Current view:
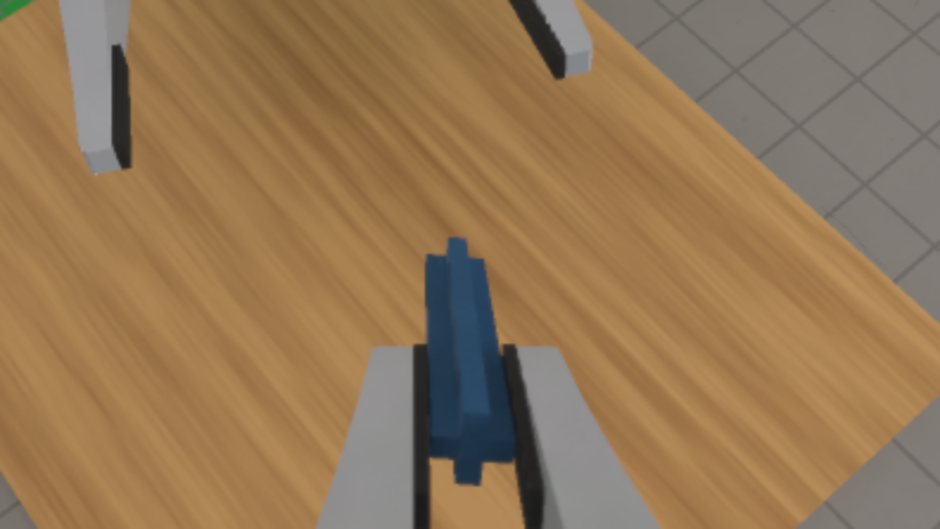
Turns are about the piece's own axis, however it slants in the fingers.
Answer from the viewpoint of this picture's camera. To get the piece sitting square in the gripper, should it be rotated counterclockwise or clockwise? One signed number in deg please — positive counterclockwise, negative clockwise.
5
